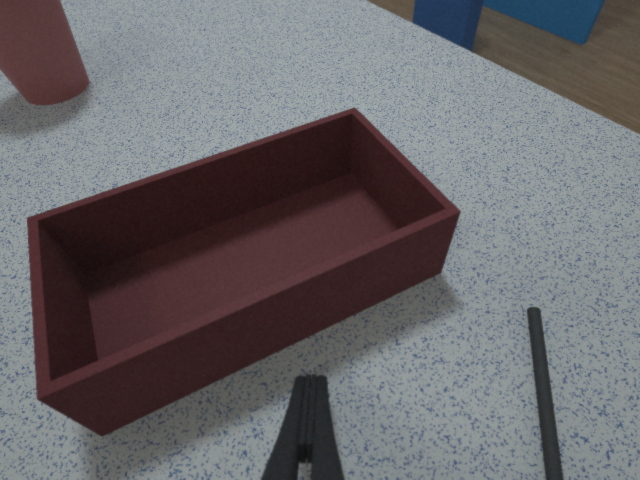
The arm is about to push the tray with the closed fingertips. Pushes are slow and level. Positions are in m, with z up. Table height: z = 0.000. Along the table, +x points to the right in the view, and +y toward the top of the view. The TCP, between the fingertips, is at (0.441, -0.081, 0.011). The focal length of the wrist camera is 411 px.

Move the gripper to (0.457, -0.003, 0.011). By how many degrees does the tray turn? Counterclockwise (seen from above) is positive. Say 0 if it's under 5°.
28

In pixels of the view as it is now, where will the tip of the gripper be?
(346, 224)

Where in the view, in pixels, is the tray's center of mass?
(250, 255)
